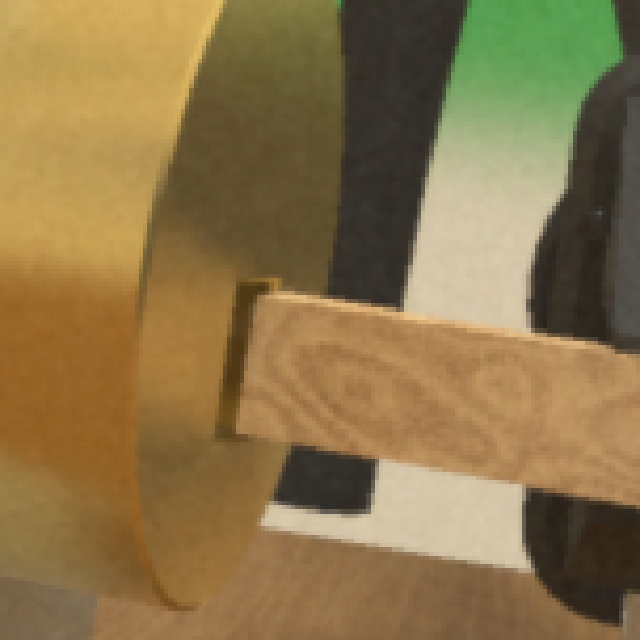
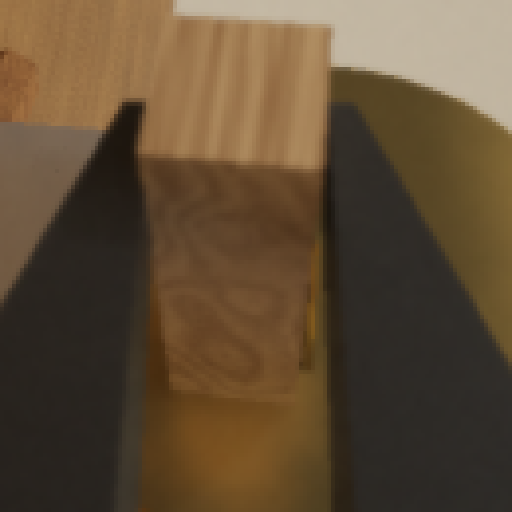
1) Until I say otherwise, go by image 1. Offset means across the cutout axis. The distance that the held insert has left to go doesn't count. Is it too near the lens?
No

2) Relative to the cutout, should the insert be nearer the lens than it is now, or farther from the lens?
Nearer

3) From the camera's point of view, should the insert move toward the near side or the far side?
Toward the near side.
